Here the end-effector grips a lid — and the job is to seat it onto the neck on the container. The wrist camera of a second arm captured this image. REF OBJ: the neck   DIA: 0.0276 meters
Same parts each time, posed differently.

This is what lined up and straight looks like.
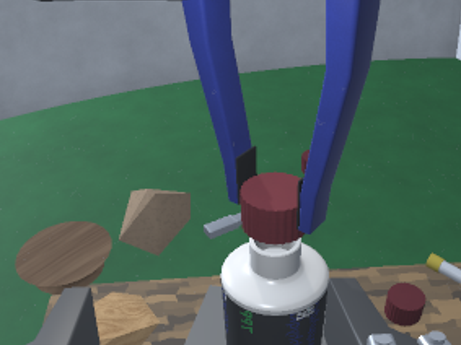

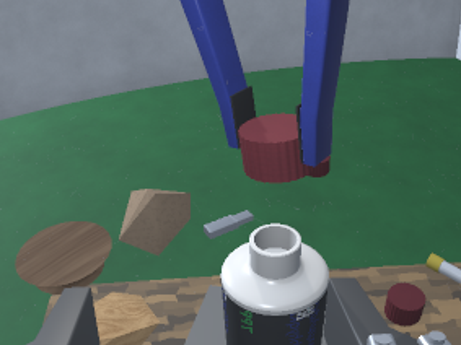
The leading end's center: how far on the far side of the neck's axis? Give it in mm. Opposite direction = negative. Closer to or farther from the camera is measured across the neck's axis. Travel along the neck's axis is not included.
2.8
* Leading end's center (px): (279, 165)
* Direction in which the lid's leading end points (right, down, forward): [0.16, 0.74, 0.65]

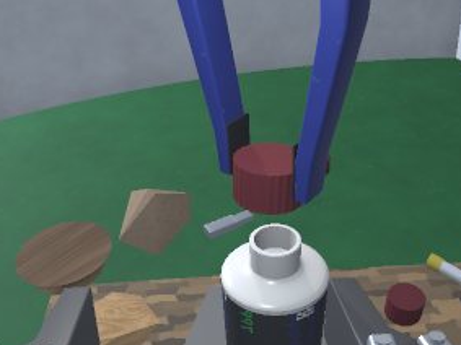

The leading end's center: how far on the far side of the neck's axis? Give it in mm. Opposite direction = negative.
-5.1
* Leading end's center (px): (268, 195)
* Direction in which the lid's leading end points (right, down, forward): [0.03, 0.74, 0.67]

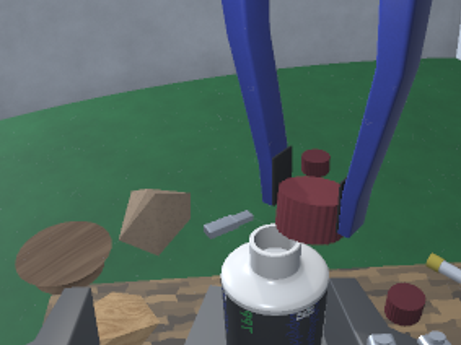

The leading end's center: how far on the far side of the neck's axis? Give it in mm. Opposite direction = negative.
-8.6
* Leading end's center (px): (310, 227)
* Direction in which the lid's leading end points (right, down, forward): [-0.03, 0.81, 0.59]

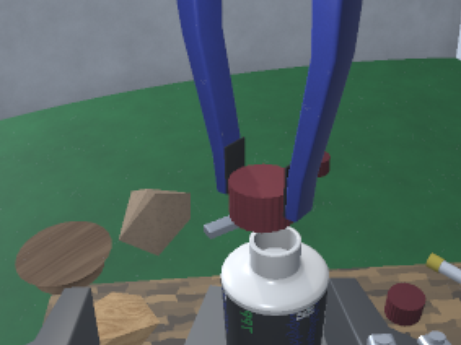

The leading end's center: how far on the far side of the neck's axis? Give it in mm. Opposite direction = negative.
5.6
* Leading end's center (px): (262, 213)
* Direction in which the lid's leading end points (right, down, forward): [0.05, 0.73, 0.68]

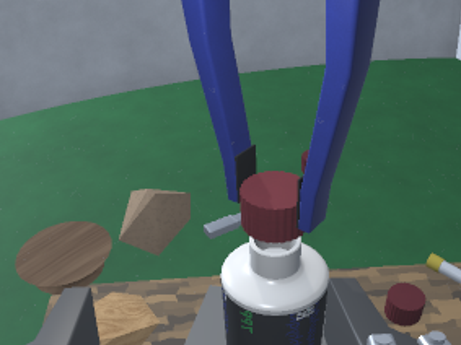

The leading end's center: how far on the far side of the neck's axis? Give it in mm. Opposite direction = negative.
-0.2
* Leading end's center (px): (275, 222)
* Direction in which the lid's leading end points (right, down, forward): [0.08, 0.70, 0.71]

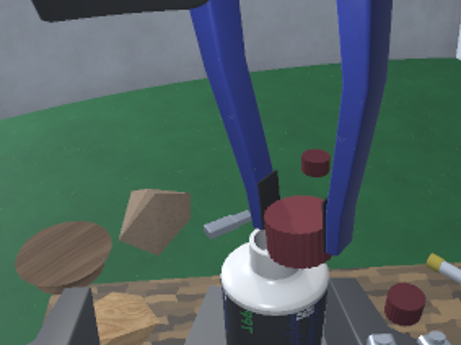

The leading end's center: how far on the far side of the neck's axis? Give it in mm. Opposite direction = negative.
-11.2
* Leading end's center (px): (301, 247)
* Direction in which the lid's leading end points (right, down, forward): [0.15, 0.74, 0.65]

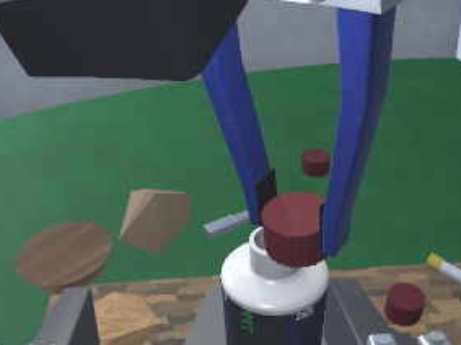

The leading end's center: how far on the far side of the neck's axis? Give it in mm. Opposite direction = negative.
-8.3
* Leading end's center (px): (298, 244)
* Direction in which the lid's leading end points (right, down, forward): [0.16, 0.66, 0.73]
